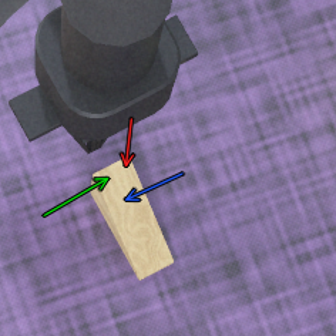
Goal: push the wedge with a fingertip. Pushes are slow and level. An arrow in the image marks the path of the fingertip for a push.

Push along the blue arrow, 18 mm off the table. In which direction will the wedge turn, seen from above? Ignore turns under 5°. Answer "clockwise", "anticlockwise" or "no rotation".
anticlockwise
